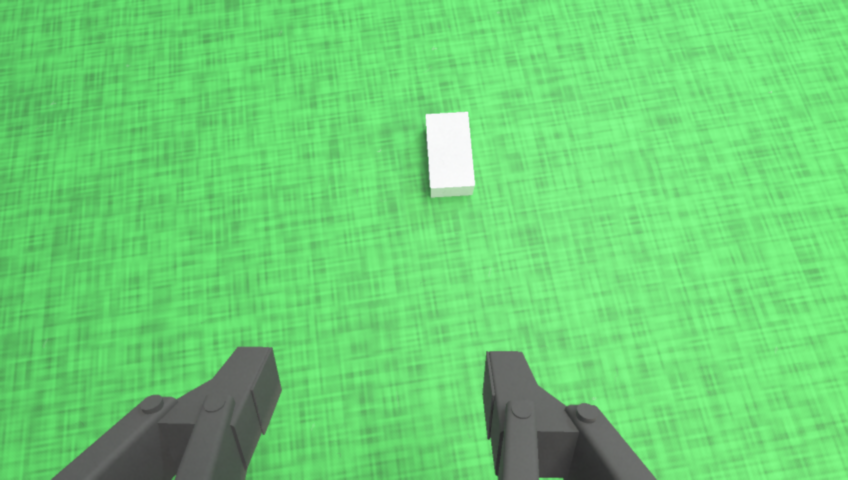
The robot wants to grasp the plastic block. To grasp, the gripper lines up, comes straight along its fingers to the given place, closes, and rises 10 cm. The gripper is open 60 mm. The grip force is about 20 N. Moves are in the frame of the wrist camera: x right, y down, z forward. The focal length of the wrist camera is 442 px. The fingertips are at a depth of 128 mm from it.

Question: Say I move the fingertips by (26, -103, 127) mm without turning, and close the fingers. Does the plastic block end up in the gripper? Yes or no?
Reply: Yes
